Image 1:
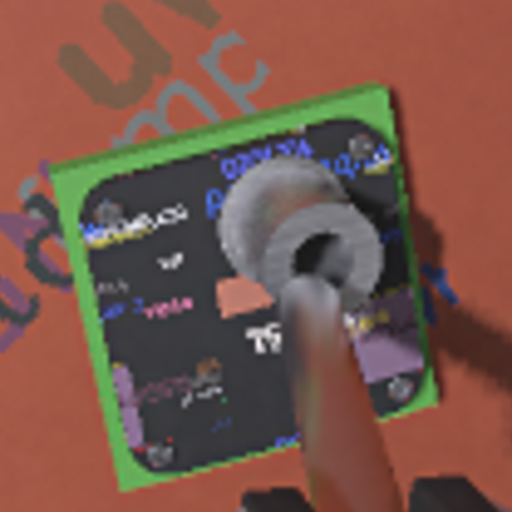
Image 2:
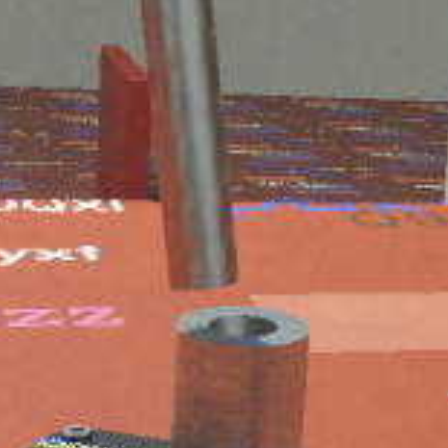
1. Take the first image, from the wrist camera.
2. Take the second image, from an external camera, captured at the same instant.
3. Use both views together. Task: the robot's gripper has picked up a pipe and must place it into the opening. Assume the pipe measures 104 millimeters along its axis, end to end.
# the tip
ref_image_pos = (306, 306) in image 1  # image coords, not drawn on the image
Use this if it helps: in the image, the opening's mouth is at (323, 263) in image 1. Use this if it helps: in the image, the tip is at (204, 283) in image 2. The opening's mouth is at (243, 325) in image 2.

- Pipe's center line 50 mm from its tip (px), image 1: (337, 425)
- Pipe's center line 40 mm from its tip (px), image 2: (178, 22)
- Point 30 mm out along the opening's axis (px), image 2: (254, 138)
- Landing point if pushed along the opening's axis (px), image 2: (202, 327)
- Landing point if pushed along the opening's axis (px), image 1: (296, 293)
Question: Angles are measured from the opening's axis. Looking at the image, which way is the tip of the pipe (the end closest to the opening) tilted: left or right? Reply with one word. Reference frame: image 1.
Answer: right
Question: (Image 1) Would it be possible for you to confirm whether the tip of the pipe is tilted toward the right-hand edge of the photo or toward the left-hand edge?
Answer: It is tilted toward the right-hand edge.
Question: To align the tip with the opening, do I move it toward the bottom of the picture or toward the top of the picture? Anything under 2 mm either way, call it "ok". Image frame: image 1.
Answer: Up
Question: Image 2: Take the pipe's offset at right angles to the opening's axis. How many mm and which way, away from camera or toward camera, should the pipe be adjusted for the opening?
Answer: 1.9 mm away from the camera.
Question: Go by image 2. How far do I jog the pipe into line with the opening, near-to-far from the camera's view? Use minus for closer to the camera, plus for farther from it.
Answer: +1.9 mm
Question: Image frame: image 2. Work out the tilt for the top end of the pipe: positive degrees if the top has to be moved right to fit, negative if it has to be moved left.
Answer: +8°
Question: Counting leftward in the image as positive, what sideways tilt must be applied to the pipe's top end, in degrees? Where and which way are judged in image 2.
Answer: -8°
